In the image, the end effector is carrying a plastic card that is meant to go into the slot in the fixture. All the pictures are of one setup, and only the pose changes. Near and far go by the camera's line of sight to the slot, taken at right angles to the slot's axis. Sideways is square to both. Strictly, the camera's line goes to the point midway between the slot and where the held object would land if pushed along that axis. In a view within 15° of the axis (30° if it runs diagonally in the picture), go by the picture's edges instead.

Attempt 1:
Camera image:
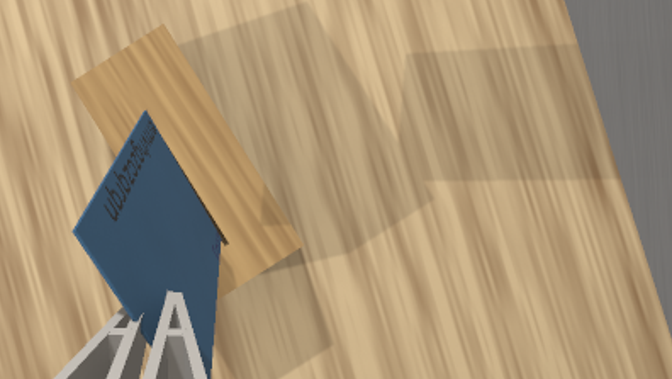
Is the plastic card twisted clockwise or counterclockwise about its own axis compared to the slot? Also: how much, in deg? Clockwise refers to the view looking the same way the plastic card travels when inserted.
Clockwise, 6°

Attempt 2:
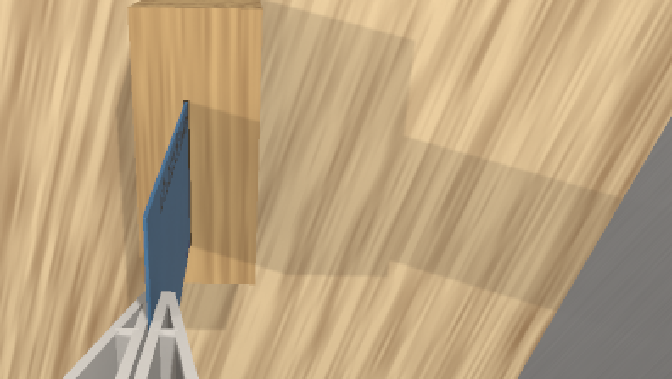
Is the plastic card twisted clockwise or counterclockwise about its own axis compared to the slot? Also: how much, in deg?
0°

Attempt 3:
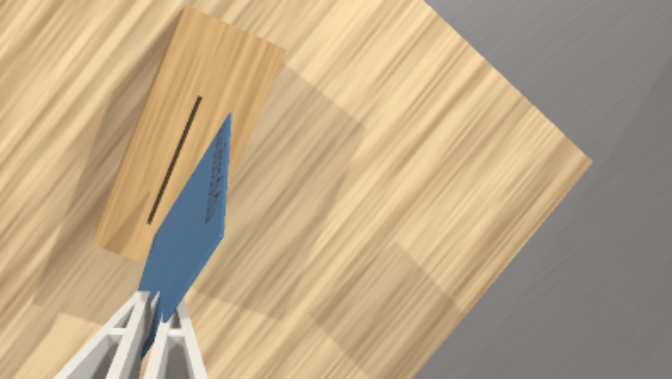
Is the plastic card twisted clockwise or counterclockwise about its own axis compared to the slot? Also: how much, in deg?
Clockwise, 7°

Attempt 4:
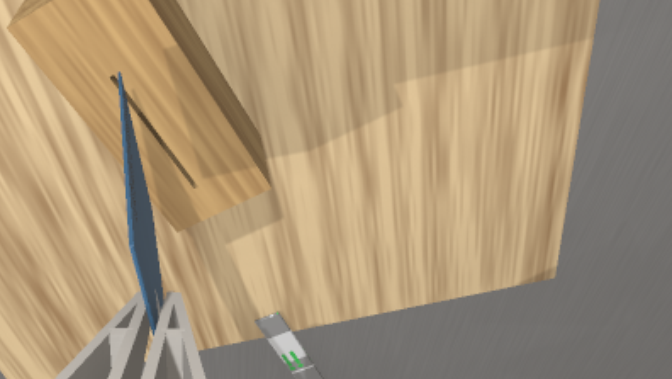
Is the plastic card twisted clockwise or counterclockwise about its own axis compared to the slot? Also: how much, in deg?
Clockwise, 23°

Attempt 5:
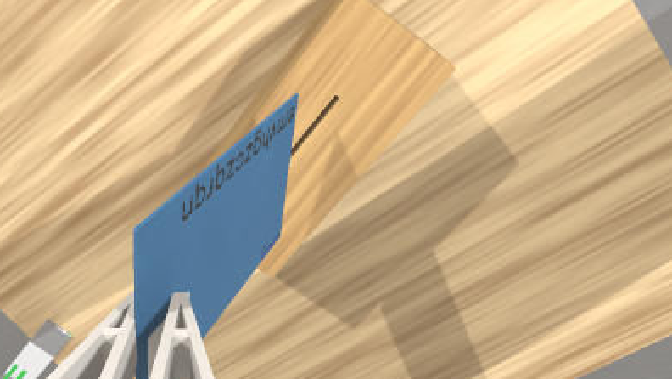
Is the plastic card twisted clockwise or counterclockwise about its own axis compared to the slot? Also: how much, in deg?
Counterclockwise, 29°

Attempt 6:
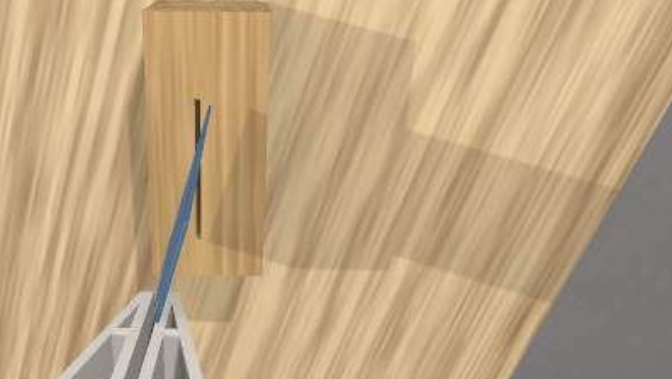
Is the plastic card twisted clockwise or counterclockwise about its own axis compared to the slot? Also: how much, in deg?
Clockwise, 16°

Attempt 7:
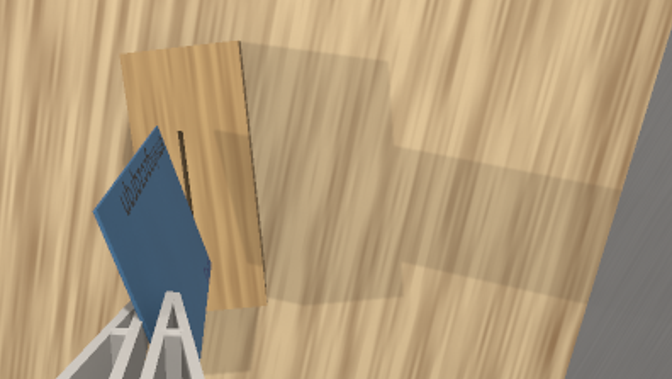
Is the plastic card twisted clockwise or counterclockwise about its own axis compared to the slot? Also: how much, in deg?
Counterclockwise, 13°

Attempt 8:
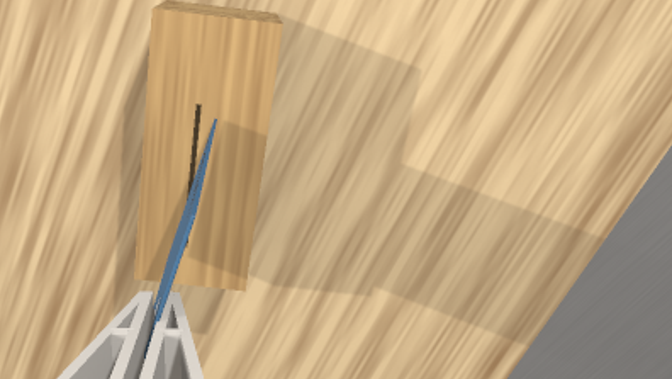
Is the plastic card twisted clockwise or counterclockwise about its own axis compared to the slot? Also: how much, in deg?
Clockwise, 12°
